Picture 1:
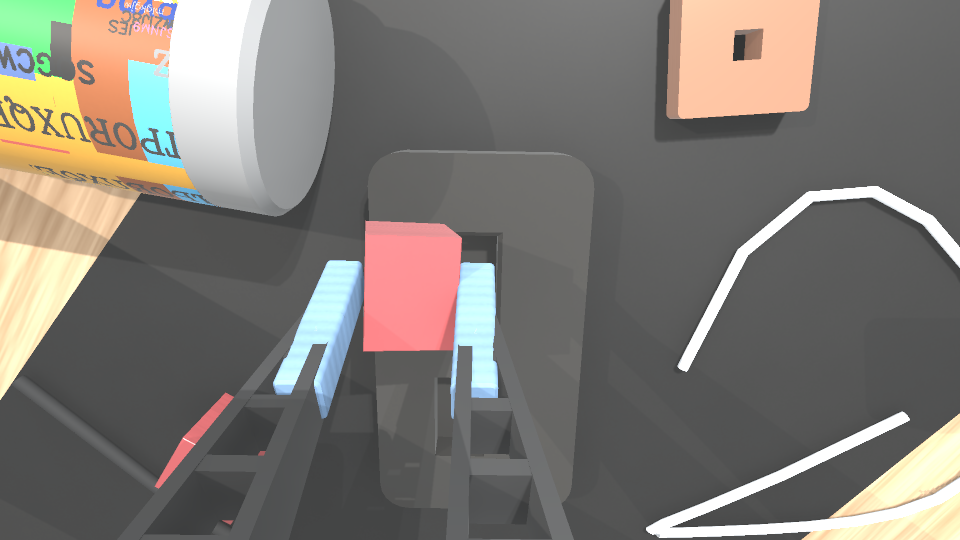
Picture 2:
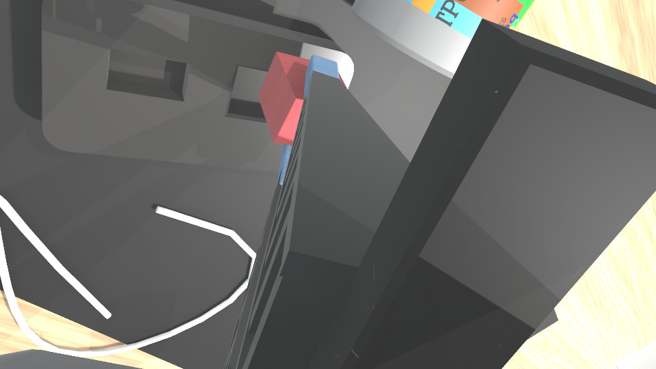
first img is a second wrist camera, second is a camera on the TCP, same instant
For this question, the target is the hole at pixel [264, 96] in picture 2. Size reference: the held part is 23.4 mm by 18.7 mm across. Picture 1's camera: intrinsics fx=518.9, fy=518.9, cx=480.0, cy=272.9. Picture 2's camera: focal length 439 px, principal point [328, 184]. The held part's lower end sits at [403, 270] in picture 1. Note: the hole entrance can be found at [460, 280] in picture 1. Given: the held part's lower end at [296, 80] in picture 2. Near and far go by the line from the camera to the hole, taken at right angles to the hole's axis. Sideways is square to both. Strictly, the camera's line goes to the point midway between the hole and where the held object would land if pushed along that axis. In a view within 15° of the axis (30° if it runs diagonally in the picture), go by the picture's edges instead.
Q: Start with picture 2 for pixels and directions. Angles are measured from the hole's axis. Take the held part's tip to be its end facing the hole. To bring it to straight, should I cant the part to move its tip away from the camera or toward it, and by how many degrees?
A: Tip away from the camera, 12°
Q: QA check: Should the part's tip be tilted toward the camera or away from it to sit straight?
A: The tip should be tilted 12° away from the camera.
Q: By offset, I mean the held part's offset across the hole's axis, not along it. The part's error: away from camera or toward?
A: Toward the camera.
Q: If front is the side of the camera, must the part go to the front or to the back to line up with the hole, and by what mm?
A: To the back, 6 mm.
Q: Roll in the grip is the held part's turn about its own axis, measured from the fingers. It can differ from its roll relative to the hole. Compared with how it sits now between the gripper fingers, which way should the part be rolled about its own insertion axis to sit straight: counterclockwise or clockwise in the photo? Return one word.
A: counterclockwise
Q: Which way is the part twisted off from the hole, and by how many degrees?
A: Clockwise, 3°
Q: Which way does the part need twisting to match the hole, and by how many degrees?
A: Counterclockwise, 3°
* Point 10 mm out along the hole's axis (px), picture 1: [459, 292]
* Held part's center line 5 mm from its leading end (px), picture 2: [300, 89]
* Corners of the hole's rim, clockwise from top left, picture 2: [238, 67], [300, 79], [286, 123], [227, 114]
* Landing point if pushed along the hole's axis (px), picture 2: [288, 67]
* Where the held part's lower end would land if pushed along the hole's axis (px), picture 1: [410, 257]
